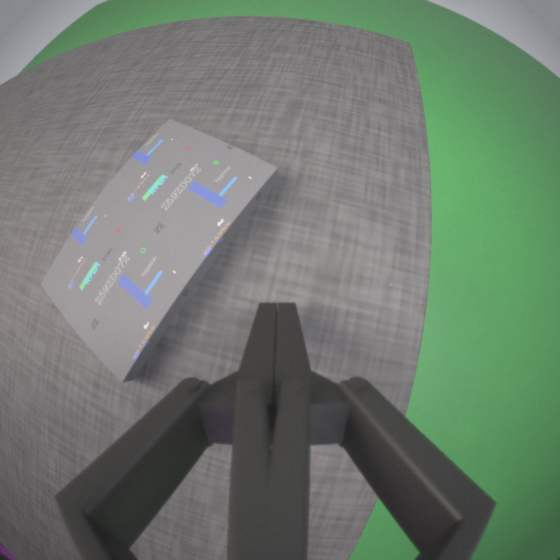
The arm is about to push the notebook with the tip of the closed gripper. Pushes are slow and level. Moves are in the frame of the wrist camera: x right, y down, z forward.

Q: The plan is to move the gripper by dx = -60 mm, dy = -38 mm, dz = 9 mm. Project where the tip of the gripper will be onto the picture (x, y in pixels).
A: [163, 241]

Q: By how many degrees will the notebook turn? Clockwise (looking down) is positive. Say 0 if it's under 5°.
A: 0
